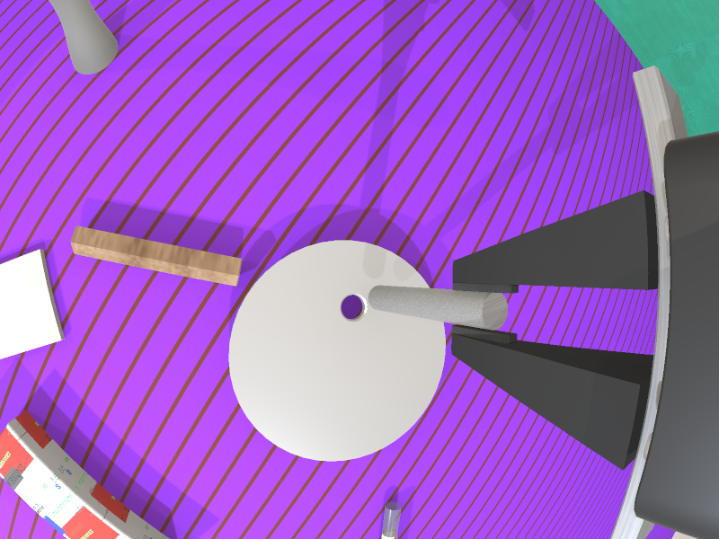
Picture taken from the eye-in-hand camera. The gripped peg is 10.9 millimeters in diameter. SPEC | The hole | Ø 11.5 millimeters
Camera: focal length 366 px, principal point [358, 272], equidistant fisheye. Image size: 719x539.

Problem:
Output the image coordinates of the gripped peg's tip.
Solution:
[379, 297]

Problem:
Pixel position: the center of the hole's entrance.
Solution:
[353, 307]

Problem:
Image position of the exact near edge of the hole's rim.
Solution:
[341, 305]

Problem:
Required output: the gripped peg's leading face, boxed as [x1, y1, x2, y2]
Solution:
[368, 285, 389, 310]

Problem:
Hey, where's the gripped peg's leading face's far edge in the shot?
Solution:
[389, 299]

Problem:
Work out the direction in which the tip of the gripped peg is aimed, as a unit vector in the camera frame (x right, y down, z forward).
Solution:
[-0.44, 0.00, 0.90]

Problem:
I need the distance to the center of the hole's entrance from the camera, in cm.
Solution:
16.5 cm

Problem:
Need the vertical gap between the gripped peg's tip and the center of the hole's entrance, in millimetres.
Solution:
9.8 mm

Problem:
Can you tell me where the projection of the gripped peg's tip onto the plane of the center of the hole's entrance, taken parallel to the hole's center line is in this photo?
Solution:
[370, 296]

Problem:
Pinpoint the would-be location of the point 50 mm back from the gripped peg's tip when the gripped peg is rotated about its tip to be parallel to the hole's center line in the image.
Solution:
[443, 305]

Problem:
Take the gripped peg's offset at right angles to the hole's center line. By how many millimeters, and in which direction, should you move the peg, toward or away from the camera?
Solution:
7.2 mm toward the camera

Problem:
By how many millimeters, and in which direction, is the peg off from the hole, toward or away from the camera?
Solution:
7.2 mm away from the camera

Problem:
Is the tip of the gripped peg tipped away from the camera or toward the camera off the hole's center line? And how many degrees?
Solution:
toward, 6°

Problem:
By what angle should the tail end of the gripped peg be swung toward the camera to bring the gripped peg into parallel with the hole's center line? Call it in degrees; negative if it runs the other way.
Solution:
+6
